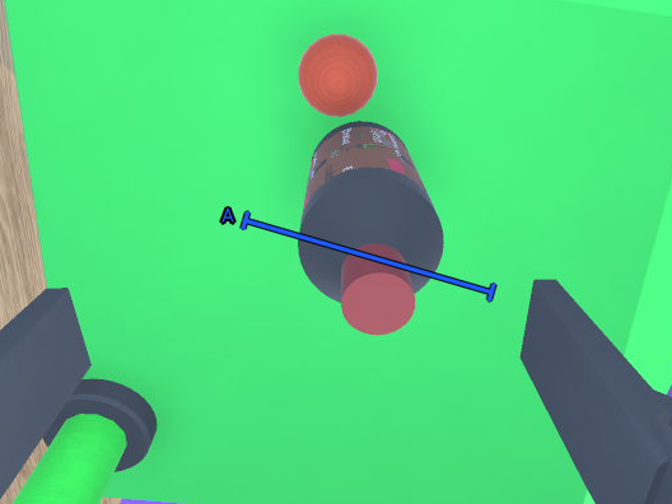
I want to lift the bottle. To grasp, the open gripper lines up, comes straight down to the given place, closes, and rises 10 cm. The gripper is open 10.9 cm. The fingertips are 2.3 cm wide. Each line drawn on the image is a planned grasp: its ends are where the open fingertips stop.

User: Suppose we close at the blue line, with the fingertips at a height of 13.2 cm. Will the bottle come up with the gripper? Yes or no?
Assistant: Yes
